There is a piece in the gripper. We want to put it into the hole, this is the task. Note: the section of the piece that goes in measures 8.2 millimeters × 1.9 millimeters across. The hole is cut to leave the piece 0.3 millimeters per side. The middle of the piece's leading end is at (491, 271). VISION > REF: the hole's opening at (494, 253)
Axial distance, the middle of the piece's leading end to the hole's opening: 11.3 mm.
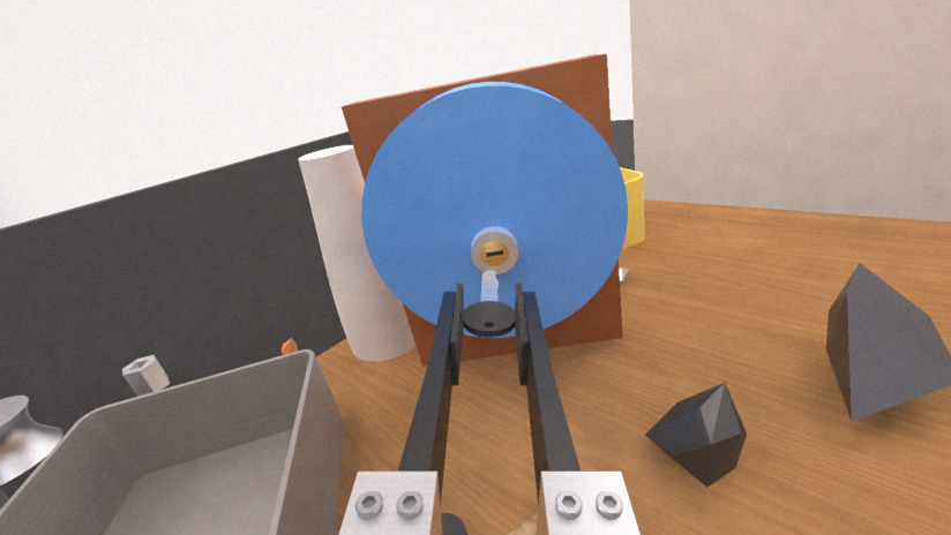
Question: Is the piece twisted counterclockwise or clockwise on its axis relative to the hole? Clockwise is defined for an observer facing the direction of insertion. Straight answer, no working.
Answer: clockwise
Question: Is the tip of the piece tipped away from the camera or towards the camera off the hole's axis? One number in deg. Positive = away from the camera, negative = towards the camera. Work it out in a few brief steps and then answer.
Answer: If it were straight, the piece would be seen about 27° from end-on
It's seen about 29° from end-on
Its back end leans 29 - 27 = 2° away from the camera, so its tip points towards the camera
Final answer: -2
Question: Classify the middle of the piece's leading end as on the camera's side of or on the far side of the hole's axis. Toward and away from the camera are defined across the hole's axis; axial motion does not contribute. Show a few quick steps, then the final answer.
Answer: Tip at (491, 271), hole at (494, 253)
Gap along the axis ≈ 11.3 mm
Pushed straight in, it lands at (491, 261)
Its miss has a component of 8.2 px away from the camera
Scale that way ≈ 1.8 px/mm
Offset = 8.2 / 1.8 = 4.6 mm
Final answer: far side
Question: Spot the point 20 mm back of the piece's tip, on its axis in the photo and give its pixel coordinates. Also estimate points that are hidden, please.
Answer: (490, 293)
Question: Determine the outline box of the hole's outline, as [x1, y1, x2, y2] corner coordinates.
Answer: [485, 250, 503, 257]
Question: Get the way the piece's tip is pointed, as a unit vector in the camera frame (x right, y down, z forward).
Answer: [0.03, -0.48, 0.88]
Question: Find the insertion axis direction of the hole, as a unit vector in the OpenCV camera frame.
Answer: [0.01, -0.44, 0.90]
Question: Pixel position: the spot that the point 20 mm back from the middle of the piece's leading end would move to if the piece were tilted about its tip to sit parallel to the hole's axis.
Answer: (491, 292)
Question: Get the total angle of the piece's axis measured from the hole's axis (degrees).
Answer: 2
